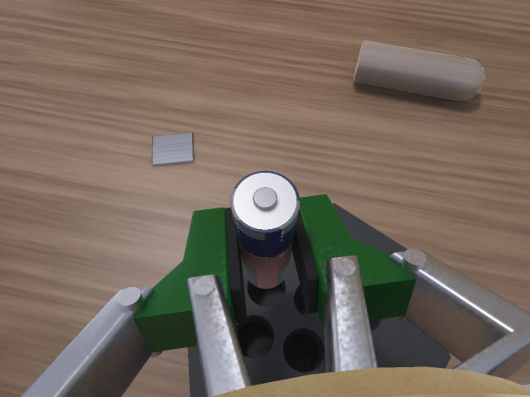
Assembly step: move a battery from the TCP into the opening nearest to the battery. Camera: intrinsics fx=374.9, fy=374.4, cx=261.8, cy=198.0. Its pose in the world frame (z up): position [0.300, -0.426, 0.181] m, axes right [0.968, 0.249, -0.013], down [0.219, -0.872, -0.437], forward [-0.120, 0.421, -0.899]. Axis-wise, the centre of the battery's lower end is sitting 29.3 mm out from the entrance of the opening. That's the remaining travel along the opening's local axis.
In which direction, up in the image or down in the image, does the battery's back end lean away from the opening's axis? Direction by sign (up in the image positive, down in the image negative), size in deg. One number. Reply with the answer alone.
0
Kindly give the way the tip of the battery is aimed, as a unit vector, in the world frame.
[0.00, 0.00, -1.00]
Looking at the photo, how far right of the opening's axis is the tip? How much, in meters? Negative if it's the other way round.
0.0000
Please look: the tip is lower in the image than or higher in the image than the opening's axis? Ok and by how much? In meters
0.0001 m lower
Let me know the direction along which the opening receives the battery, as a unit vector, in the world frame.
[0.00, 0.00, -1.00]
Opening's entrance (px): [266, 286]
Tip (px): [266, 266]
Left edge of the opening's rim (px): [247, 287]
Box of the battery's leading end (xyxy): [244, 245, 288, 288]
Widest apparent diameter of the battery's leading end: 44 px
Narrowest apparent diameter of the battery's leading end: 43 px
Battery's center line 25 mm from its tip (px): [265, 241]
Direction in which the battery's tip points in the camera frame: [0.01, 0.44, 0.90]
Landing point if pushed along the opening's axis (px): [266, 287]
